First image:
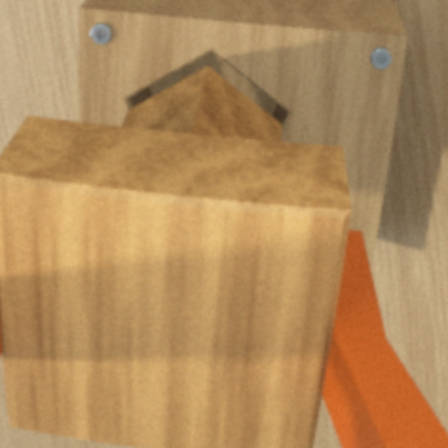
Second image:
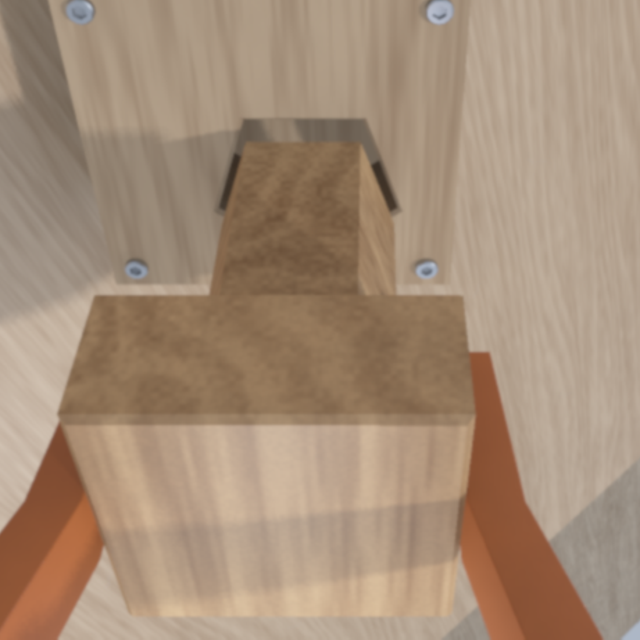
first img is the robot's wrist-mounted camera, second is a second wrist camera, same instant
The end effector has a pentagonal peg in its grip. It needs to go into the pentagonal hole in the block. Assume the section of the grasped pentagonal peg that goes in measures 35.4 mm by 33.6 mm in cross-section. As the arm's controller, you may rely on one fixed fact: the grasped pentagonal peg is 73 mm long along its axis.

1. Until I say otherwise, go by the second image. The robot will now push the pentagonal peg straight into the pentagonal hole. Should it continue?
Yes. It's lined up and straight, so guide it straight in.
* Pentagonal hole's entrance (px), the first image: [206, 130]
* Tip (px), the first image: [203, 140]
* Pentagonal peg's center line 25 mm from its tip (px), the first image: [191, 193]
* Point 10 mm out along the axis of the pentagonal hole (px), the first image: [202, 150]
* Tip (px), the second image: [306, 202]
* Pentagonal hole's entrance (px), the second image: [306, 187]
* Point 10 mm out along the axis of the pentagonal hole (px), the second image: [303, 217]
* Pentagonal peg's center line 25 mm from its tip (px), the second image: [299, 291]
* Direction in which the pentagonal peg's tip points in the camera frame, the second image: [0.00, -0.66, 0.75]
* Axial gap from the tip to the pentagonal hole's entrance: 5.2 mm
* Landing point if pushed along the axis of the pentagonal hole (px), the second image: [308, 186]
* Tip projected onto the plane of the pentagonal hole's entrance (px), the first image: [205, 130]
